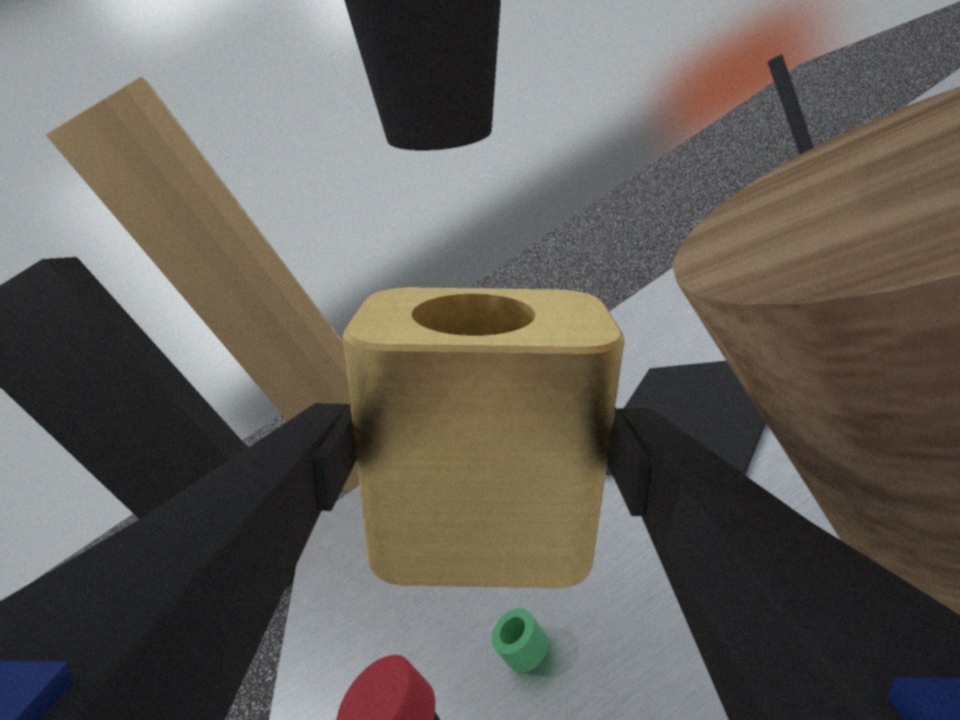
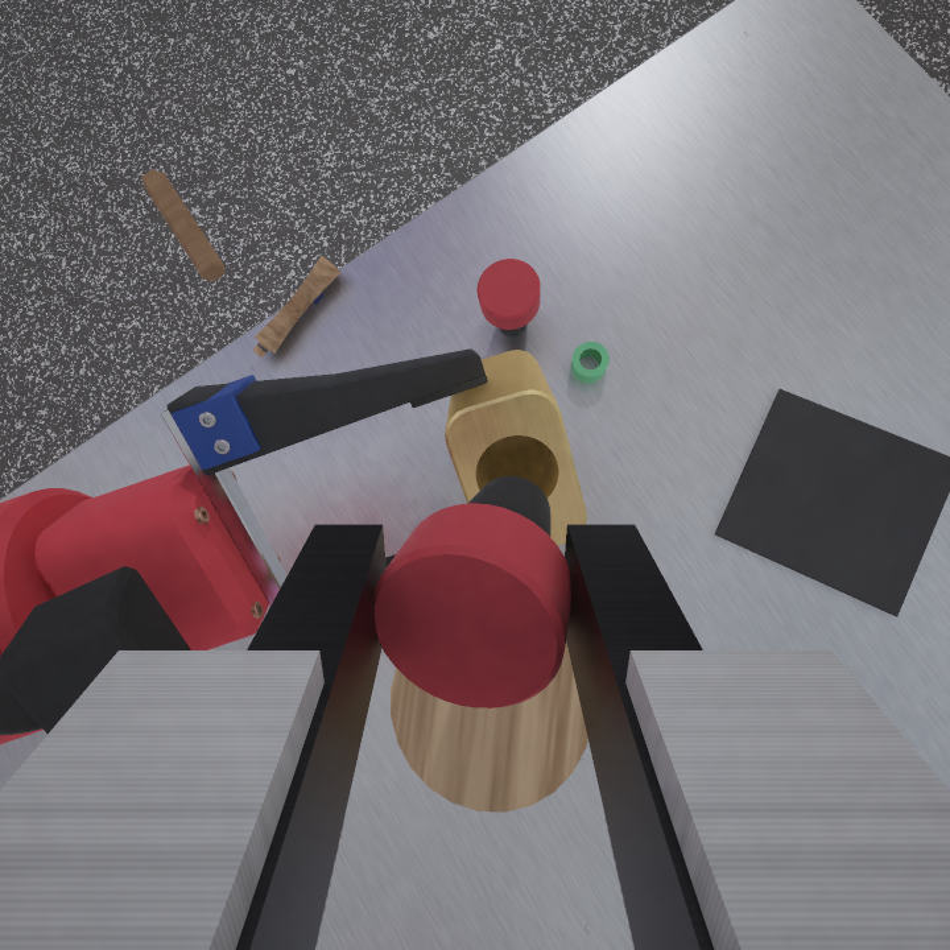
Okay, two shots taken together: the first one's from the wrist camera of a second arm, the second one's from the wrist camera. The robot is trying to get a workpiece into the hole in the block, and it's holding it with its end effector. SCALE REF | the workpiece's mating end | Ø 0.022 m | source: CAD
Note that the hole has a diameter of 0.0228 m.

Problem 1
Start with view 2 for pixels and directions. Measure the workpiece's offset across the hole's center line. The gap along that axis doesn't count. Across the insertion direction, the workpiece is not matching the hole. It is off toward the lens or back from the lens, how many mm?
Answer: Toward the lens, 5.2 mm.
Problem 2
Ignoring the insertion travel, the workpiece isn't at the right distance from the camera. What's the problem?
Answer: It's too close to the camera.
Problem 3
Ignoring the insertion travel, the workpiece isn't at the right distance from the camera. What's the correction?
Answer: Move it farther from the camera.
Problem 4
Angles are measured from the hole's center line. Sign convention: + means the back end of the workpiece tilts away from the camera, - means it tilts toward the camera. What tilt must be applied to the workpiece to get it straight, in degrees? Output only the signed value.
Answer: +3
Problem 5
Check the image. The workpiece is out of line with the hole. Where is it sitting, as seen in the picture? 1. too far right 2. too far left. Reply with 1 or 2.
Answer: 2
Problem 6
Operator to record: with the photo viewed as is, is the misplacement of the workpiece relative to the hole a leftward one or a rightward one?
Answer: Leftward
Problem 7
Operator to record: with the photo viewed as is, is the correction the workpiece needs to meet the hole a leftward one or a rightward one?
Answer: Rightward
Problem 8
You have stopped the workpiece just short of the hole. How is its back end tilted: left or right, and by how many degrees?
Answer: Left, 14°
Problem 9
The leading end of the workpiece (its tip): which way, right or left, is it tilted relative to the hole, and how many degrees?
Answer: Right, 14°
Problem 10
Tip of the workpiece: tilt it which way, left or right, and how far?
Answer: 14° to the left
